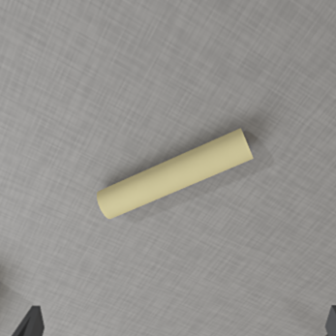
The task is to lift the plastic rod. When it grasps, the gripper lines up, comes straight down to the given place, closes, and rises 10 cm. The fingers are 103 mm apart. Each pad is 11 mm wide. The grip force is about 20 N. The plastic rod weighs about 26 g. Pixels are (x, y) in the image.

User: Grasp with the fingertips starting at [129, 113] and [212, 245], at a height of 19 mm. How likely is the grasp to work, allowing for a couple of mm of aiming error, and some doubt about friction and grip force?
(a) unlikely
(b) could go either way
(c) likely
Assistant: a
